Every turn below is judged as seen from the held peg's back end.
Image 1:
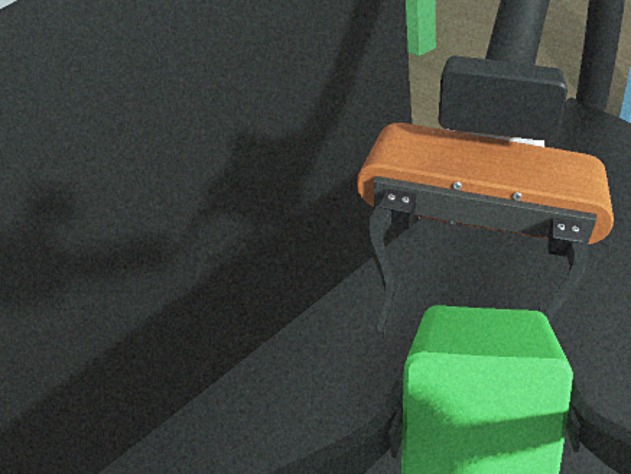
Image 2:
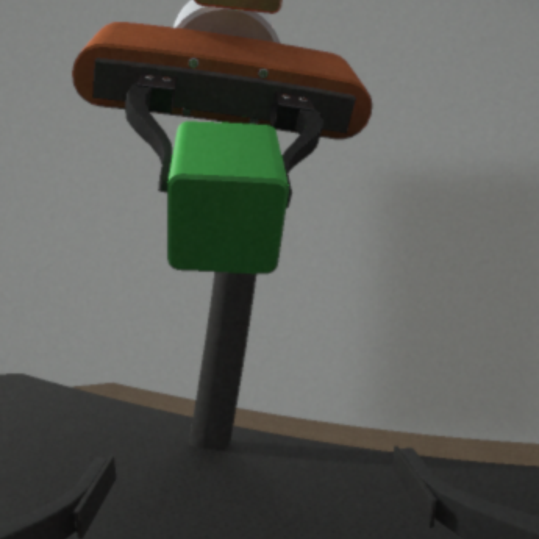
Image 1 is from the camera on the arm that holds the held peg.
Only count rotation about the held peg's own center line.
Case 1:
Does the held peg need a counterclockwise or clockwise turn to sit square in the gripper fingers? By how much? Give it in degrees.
Counterclockwise, 5°
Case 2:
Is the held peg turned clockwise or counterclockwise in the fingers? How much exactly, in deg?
Clockwise, 5°
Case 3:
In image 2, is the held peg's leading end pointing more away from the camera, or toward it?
Toward
